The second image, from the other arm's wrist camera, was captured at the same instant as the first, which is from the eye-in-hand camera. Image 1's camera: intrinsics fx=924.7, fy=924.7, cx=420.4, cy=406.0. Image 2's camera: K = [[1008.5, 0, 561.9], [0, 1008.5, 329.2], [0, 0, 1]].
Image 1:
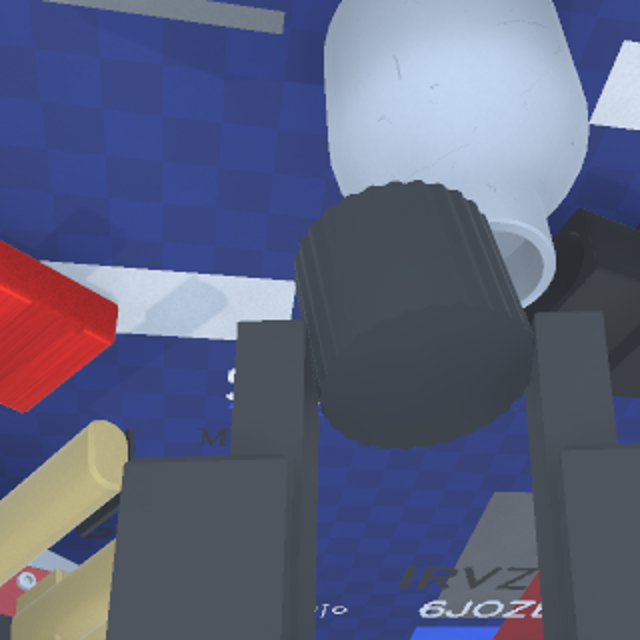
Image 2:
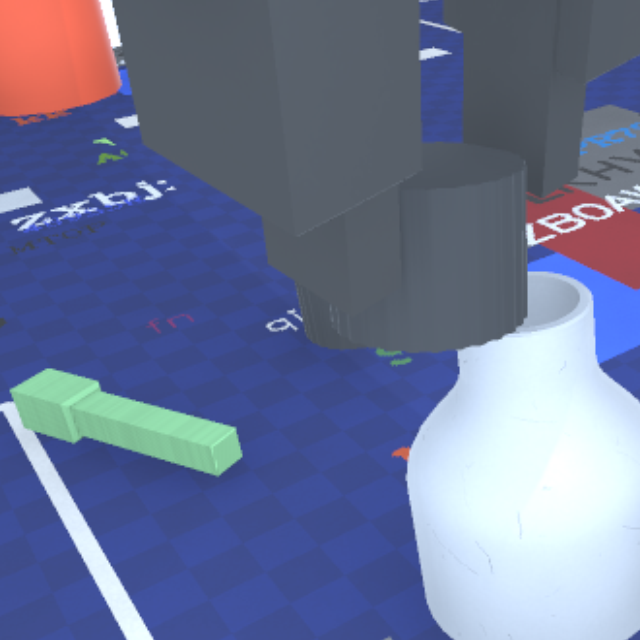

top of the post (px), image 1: [484, 275]
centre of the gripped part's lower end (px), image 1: [394, 262]
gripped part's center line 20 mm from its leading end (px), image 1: [425, 365]
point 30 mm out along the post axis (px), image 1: [515, 436]
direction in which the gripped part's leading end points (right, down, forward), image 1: [-0.22, -0.78, 0.59]
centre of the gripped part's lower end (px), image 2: [430, 313]
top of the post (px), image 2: [522, 300]
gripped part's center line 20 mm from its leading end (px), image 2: [424, 184]
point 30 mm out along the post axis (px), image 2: [505, 113]
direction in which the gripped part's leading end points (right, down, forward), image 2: [-0.01, 0.92, 0.38]
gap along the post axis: 2.0 mm
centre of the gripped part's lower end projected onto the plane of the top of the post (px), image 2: [432, 325]
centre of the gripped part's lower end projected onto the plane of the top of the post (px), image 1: [393, 252]
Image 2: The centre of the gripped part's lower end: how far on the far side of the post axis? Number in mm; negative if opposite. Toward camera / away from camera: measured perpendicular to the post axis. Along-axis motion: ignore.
-5.0
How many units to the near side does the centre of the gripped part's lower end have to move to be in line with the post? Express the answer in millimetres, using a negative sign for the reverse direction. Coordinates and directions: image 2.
-5.0
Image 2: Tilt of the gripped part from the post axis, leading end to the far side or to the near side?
near side
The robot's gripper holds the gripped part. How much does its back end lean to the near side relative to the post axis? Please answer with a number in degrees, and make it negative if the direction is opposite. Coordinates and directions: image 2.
-6
